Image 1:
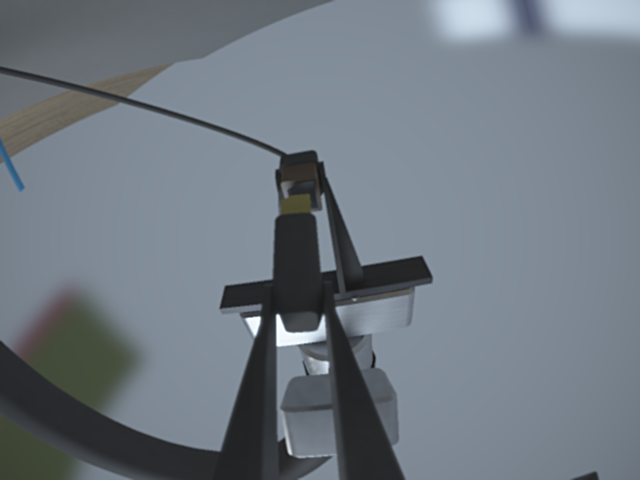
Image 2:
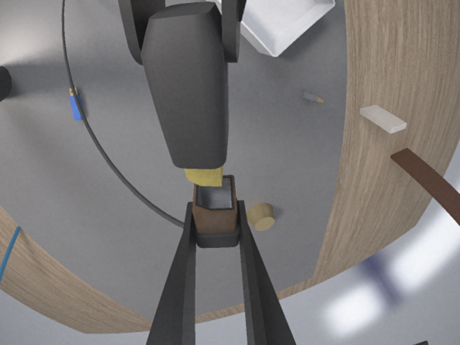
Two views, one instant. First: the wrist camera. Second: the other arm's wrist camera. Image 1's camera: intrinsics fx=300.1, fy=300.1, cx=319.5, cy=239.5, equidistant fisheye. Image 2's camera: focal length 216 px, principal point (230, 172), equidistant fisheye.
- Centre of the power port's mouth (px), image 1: (302, 197)
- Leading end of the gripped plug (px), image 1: (296, 207)
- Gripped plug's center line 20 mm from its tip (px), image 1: (297, 248)
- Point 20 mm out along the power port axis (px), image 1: (303, 226)
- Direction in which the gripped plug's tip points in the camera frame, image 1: [-0.07, -0.76, 0.65]
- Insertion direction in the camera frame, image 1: [-0.07, -0.65, 0.76]
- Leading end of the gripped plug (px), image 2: (206, 169)
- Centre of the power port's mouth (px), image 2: (214, 192)
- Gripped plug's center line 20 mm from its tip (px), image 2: (198, 121)
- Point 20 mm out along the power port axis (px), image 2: (211, 147)
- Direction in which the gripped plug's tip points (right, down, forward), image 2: [0.01, 0.59, 0.81]
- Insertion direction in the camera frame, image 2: [0.00, 0.70, 0.71]
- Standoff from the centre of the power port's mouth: 9.6 mm
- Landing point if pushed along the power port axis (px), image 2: (208, 189)
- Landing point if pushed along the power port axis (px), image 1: (296, 194)
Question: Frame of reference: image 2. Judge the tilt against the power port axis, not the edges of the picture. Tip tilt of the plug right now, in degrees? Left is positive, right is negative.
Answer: -2°
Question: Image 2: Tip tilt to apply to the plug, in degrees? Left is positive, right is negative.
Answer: +2°
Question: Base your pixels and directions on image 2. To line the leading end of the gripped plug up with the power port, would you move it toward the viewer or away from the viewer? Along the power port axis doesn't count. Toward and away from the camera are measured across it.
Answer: Toward
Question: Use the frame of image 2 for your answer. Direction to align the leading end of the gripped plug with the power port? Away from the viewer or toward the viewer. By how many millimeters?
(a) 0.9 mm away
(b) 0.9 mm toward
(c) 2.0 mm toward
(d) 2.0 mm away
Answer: c
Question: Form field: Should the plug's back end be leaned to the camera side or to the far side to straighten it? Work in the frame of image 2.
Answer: The back end should be leaned 9° to the far side.
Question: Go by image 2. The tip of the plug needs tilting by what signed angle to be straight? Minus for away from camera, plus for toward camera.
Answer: +9°
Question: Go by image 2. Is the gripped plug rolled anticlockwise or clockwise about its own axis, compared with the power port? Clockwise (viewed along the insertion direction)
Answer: Clockwise
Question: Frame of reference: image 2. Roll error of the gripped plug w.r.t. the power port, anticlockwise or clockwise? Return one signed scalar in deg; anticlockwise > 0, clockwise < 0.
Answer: -6
